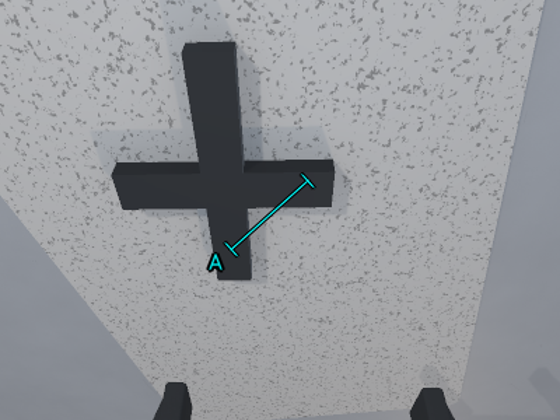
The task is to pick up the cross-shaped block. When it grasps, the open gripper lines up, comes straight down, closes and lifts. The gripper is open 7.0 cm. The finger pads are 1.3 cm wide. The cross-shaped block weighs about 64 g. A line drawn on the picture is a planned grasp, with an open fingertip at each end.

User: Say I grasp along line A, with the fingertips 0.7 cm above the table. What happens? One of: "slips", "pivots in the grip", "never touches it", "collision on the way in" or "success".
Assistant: collision on the way in
